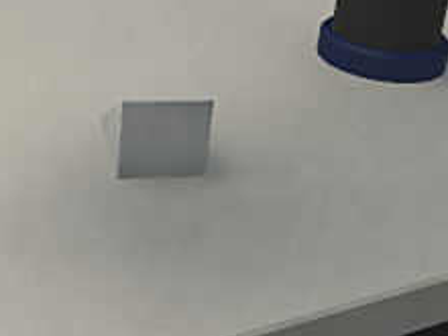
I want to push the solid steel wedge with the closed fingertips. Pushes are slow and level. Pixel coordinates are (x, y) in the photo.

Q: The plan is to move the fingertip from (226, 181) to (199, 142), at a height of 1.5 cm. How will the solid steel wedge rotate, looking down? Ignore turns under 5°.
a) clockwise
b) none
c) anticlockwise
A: c
